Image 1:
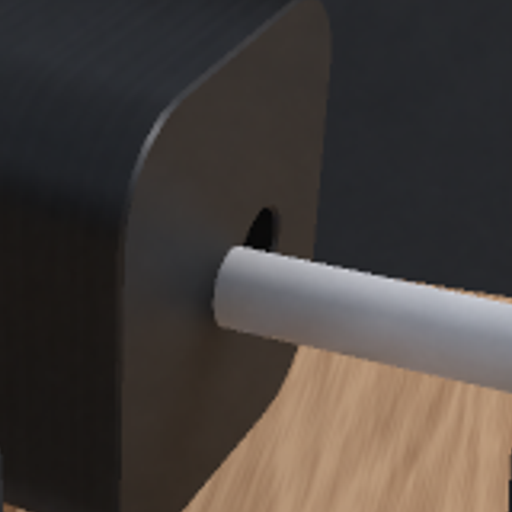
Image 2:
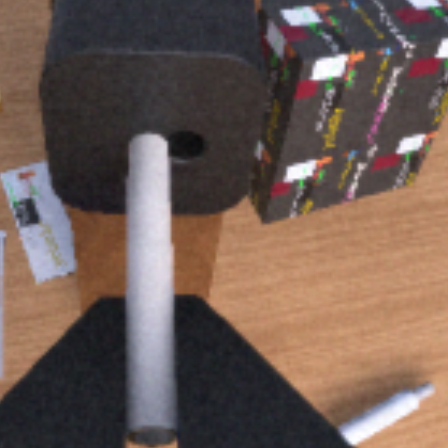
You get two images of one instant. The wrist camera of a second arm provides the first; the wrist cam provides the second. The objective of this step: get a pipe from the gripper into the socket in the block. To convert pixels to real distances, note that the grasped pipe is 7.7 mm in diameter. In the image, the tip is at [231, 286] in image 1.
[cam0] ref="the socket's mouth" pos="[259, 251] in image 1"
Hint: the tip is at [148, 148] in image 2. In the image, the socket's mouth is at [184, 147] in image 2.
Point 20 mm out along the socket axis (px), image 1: [452, 309]
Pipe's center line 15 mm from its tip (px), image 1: [380, 319]
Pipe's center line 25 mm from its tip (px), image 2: [149, 245]
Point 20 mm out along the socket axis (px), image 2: [185, 228]
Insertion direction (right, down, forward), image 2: [-0.01, -0.84, 0.54]
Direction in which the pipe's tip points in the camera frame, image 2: [-0.03, -0.80, 0.60]
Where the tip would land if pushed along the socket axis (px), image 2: [148, 146]
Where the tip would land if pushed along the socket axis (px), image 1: [226, 285]
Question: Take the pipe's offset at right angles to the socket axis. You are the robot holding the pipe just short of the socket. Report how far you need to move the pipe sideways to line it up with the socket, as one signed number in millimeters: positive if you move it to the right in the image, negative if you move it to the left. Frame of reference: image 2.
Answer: +7 mm
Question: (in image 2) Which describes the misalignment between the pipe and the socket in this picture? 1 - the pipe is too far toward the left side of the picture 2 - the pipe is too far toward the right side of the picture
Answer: 1
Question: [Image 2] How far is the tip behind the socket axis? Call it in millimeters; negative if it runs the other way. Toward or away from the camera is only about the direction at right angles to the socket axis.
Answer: 0
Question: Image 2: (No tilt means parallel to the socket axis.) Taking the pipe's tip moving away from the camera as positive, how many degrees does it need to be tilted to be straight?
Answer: -4.6°
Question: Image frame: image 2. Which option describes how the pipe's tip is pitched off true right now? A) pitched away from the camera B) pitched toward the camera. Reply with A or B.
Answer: A
